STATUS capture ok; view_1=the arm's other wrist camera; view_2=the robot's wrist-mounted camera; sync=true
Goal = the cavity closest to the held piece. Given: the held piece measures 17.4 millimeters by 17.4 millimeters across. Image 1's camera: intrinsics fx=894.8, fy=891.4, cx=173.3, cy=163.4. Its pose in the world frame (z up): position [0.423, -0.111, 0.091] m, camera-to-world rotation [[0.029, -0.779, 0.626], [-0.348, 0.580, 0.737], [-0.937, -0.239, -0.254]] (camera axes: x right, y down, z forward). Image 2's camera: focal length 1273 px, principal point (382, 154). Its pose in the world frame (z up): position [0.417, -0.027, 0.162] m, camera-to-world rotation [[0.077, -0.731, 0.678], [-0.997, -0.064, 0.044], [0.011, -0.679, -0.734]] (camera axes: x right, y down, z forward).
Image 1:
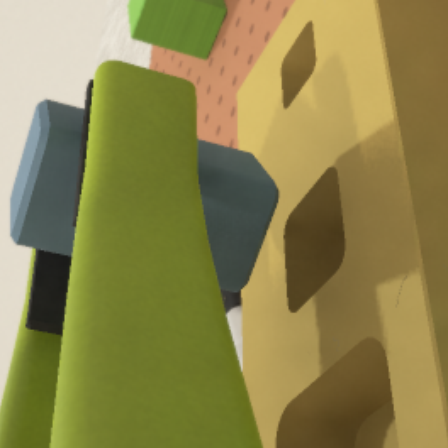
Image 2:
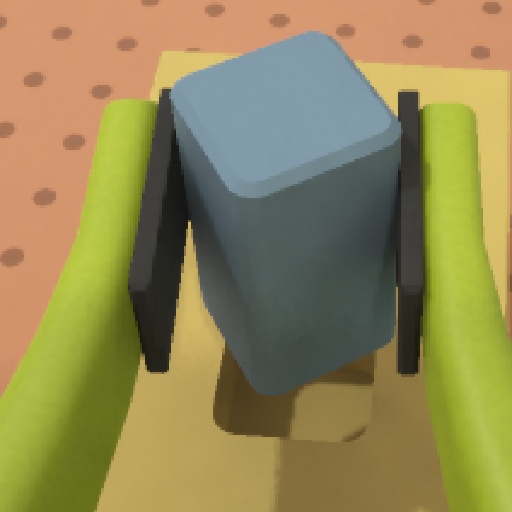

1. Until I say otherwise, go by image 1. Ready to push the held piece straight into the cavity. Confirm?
No. Twist the held piece 34 degrees clockwise, as seen from its rear end. Then push it straight in.
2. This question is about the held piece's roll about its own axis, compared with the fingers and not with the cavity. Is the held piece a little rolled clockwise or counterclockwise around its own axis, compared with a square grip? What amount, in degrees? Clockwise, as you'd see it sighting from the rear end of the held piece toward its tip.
counterclockwise, 30 degrees
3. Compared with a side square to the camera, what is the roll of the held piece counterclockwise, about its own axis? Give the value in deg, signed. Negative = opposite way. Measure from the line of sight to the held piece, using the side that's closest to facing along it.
-18
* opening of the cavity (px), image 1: (312, 239)
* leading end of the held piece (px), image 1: (249, 221)
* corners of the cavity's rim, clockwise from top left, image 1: (336, 158), (347, 260), (288, 320), (282, 222)
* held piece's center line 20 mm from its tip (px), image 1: (120, 190)
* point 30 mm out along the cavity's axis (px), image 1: (123, 194)
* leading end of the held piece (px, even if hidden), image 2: (298, 317)
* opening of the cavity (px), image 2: (297, 370)
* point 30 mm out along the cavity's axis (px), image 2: (285, 205)
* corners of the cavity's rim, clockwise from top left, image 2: (232, 302), (380, 312), (367, 444), (207, 432)
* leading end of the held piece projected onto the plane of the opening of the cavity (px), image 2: (301, 369)
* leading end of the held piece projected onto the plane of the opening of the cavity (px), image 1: (313, 237)
